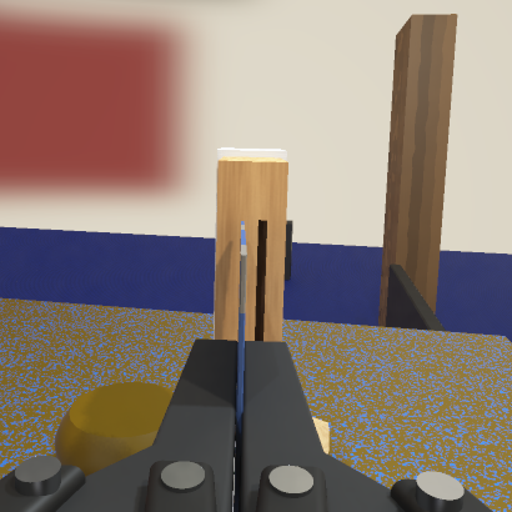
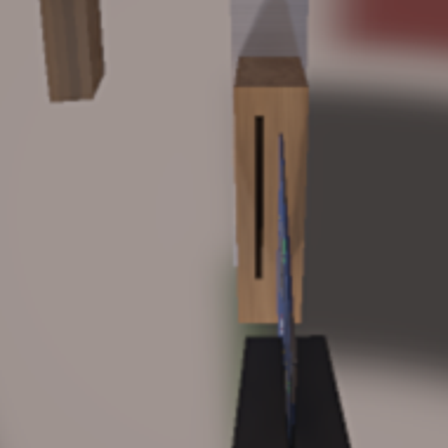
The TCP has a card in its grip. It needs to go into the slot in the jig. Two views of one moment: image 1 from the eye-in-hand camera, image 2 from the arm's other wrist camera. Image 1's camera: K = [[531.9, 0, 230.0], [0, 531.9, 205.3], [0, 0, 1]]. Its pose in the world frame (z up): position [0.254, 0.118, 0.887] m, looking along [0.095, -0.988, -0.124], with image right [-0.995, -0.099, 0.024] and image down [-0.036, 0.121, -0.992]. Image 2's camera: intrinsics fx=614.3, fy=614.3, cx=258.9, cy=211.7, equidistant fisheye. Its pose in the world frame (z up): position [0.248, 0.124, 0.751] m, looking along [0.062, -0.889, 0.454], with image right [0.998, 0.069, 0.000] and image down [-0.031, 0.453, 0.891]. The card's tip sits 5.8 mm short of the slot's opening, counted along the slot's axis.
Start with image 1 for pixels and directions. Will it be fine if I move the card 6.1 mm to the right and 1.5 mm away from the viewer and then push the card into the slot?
Not yet. Swing the card's back end 6° away from the viewer, pivoting on its tip. Then make that move, and guide it straight in.
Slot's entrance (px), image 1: (260, 308)
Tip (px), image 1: (240, 309)
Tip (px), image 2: (279, 215)
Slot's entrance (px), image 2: (259, 203)
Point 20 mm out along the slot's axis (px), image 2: (259, 234)
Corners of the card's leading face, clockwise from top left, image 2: (279, 137), (282, 137), (279, 281), (276, 281)
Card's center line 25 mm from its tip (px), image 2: (281, 266)
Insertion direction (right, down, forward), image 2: [0.00, -0.45, 0.89]
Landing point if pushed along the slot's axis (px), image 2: (279, 206)
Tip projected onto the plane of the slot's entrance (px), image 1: (240, 303)

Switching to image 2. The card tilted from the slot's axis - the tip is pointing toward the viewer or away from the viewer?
Toward
